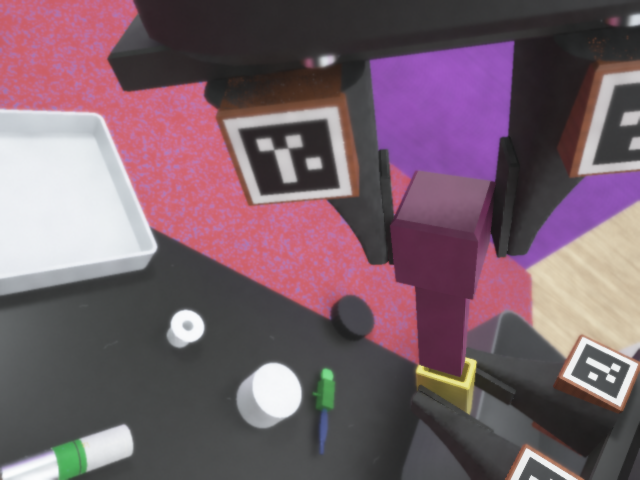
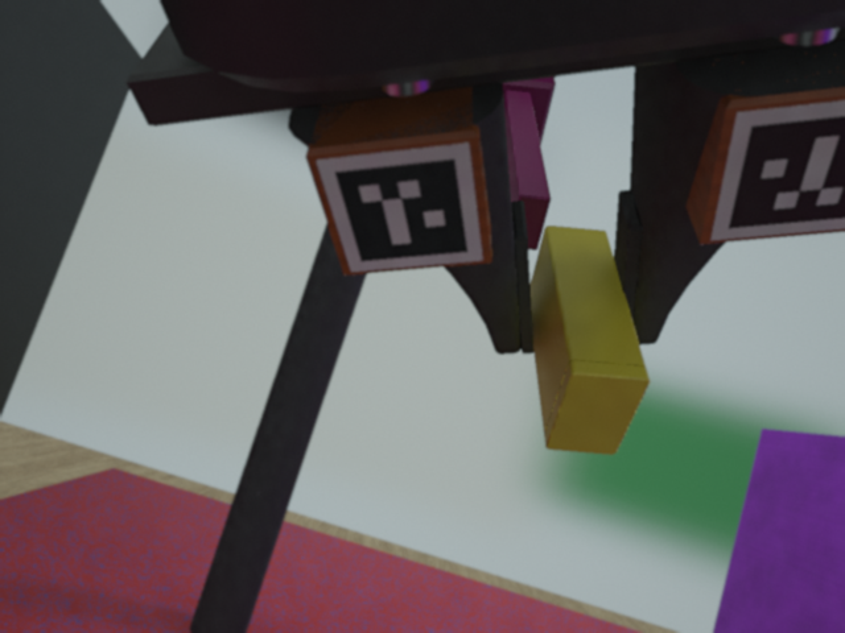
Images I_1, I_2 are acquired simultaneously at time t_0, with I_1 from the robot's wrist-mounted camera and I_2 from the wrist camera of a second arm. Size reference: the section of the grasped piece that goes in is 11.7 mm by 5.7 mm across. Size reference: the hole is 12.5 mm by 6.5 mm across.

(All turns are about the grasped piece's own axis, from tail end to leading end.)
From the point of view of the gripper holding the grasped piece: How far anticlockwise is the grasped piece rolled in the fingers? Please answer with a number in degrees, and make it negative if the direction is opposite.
-21
